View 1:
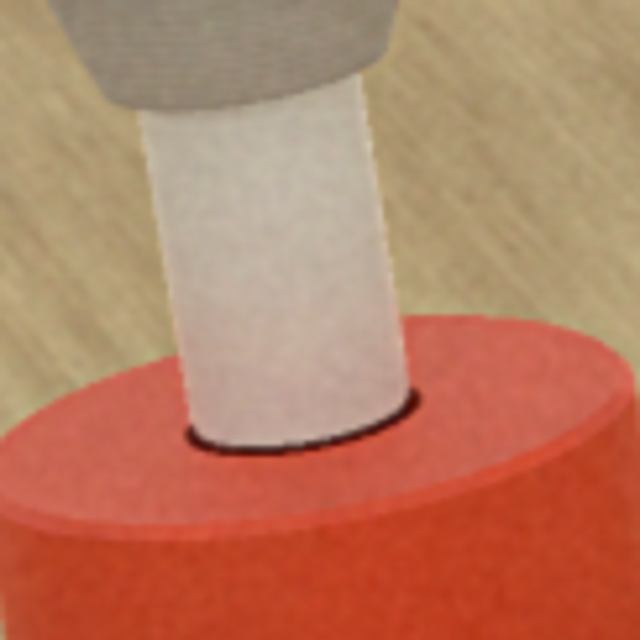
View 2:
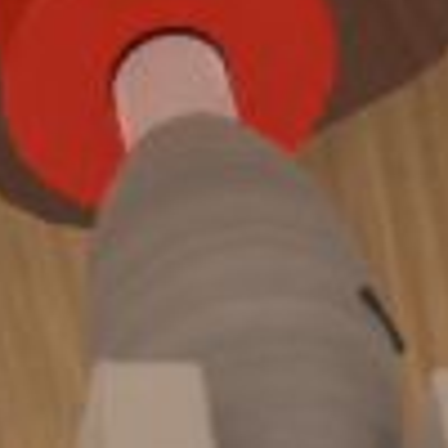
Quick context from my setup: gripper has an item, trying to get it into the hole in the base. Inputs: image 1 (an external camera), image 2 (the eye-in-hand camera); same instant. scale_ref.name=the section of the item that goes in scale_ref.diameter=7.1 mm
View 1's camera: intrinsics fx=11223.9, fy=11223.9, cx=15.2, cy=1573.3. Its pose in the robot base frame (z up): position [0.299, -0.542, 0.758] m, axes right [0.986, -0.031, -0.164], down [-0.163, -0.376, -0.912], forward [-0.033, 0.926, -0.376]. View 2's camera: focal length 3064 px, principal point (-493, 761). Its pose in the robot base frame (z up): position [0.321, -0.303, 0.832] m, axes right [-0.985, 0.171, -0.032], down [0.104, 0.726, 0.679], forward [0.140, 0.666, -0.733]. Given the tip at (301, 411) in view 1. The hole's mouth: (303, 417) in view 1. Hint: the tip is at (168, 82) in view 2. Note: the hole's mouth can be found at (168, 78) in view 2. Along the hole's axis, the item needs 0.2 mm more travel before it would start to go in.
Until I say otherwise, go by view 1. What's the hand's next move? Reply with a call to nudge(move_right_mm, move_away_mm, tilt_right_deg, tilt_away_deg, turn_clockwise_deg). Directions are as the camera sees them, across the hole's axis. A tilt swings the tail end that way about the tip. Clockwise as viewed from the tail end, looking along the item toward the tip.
nudge(0.0, -0.2, 0, 0, 0)
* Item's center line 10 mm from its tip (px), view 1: (252, 111)
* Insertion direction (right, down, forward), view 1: [0.16, 0.91, 0.38]
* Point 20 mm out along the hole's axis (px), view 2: (209, 250)
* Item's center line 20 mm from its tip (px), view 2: (211, 254)
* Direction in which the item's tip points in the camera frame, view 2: [0.03, -0.68, 0.73]
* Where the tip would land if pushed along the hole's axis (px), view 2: (168, 80)
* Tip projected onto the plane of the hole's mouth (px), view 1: (302, 416)
